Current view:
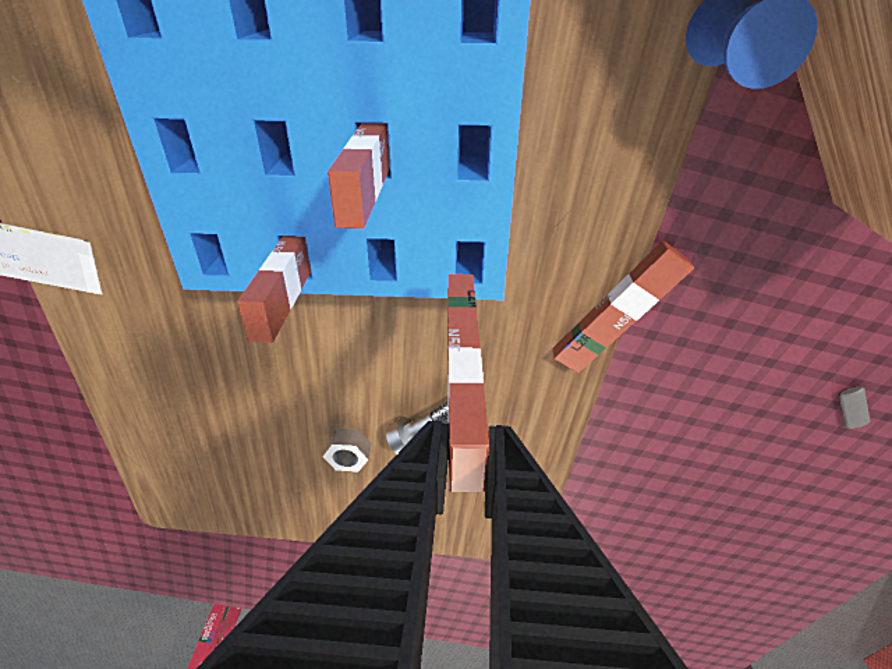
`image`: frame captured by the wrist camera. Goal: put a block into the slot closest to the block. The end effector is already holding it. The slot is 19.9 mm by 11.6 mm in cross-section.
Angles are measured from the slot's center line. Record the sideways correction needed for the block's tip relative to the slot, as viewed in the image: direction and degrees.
Right, 3.1°
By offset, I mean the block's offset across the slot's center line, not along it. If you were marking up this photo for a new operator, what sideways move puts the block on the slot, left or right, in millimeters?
Right, 3.2 mm
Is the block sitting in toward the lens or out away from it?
in
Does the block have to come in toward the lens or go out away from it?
out
